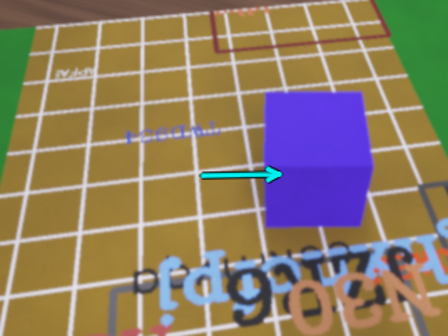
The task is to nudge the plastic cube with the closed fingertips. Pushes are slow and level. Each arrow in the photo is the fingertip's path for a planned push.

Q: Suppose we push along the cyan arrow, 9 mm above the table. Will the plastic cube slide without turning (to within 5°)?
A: Yes

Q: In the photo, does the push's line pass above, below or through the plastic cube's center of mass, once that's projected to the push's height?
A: Through it

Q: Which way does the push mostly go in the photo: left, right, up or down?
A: right
